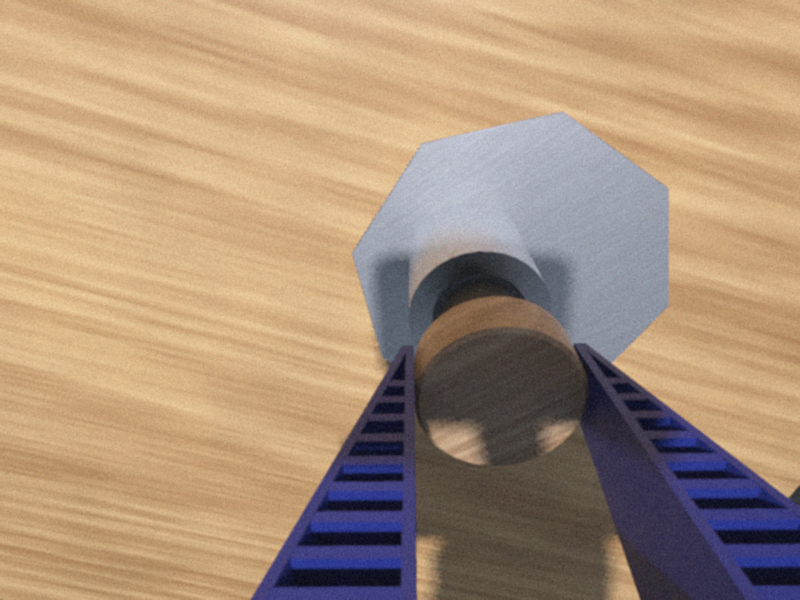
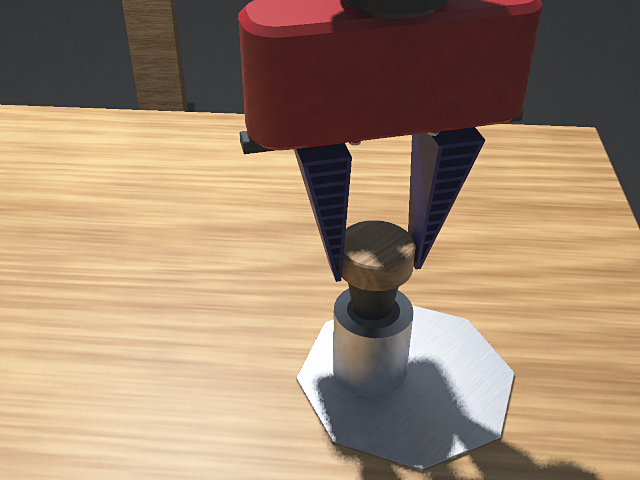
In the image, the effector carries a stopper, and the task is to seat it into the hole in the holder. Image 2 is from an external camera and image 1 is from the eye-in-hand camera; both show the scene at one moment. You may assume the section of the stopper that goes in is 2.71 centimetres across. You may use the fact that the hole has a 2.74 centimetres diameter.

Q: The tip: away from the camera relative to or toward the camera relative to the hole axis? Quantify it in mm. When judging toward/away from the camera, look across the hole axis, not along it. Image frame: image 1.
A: toward, 2 mm
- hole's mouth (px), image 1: (479, 317)
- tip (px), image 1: (479, 310)
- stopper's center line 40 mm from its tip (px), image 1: (499, 397)
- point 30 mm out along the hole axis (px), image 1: (494, 378)
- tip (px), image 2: (371, 306)
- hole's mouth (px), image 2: (373, 309)
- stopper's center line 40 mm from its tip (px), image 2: (376, 246)
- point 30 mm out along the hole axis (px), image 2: (376, 265)
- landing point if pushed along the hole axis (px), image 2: (371, 306)
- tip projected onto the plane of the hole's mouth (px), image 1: (479, 310)
